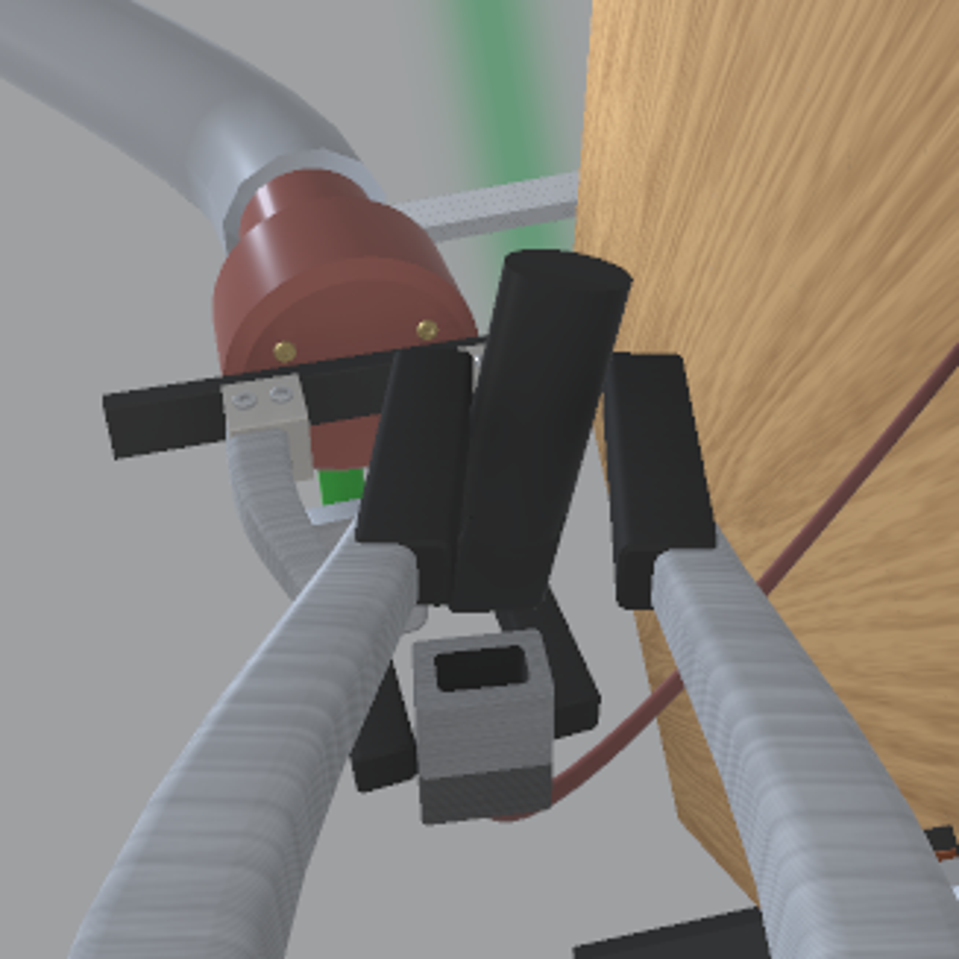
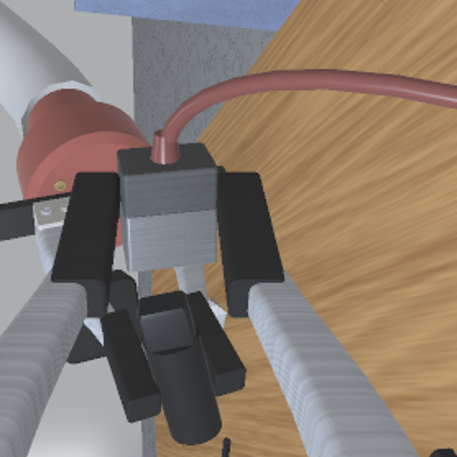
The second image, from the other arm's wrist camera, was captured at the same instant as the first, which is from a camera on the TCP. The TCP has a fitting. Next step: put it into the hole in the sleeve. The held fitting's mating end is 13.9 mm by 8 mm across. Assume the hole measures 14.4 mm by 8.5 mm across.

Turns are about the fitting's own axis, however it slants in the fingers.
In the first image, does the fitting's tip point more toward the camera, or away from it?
away
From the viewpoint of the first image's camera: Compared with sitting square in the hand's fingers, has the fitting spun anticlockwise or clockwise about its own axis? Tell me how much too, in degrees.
18° anticlockwise
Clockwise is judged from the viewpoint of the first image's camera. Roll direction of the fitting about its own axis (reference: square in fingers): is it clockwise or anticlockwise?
anticlockwise
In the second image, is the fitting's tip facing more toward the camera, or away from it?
toward
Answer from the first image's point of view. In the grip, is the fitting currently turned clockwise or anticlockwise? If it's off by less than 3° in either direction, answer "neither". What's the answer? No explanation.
anticlockwise
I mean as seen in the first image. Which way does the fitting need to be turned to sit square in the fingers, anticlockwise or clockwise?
clockwise
